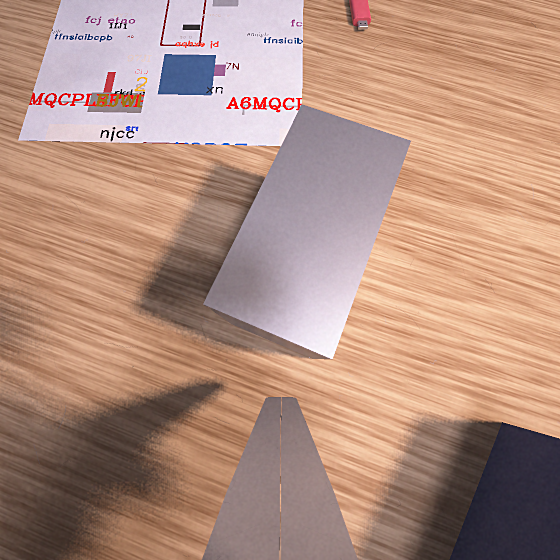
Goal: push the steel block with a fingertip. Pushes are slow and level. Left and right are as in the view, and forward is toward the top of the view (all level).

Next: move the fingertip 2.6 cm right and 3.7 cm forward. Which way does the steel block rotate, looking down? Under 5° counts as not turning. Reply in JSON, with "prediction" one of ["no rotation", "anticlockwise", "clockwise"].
{"prediction": "anticlockwise"}

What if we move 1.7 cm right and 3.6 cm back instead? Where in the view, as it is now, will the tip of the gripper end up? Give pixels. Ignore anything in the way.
(324, 496)

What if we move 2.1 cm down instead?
(281, 395)

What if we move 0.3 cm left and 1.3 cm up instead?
(273, 405)

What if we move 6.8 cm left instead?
(122, 400)
